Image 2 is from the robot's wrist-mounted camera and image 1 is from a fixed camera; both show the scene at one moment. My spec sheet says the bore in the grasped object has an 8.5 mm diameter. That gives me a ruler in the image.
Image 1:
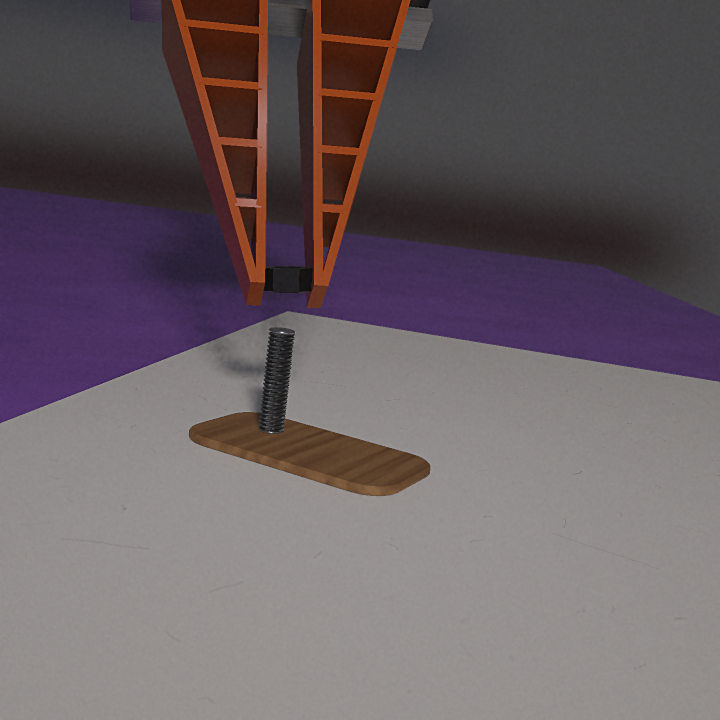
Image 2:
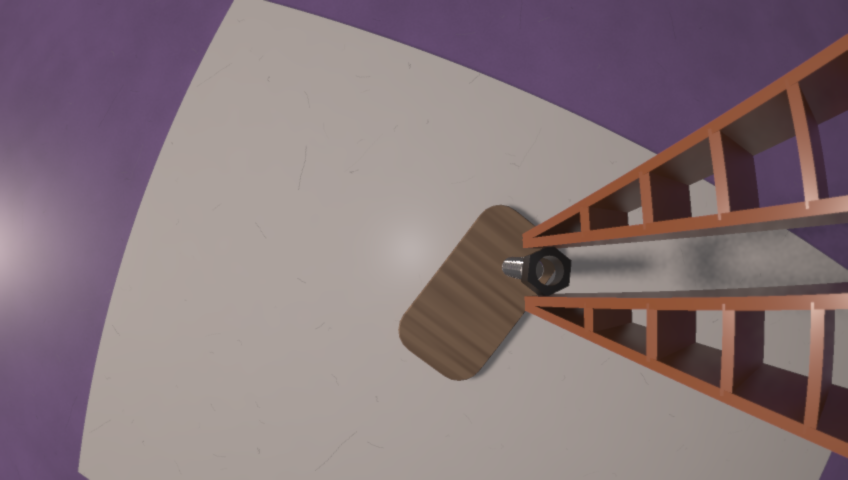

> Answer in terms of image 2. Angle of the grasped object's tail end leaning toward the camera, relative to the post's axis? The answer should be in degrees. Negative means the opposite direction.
-2

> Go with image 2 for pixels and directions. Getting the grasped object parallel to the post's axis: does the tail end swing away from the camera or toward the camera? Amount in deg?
toward, 2 degrees

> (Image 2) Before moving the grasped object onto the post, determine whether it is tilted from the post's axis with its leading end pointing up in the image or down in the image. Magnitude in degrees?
down, 6 degrees

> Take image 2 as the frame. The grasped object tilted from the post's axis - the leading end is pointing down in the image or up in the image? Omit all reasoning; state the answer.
down
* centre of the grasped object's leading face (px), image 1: (287, 290)
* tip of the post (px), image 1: (282, 329)
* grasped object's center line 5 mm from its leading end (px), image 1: (287, 273)
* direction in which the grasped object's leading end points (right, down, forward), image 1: [-0.02, 0.99, 0.17]
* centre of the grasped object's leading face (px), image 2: (542, 272)
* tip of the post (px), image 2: (532, 270)
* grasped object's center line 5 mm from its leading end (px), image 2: (547, 271)
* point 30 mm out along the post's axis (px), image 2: (561, 274)
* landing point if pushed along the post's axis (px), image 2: (532, 270)
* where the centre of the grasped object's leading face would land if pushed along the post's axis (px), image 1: (282, 329)
